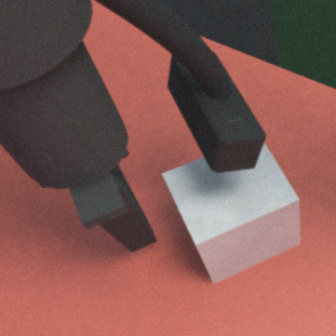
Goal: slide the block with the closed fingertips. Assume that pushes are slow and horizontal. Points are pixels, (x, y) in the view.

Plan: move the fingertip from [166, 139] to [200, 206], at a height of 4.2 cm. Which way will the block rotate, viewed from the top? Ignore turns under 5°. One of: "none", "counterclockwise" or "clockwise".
counterclockwise
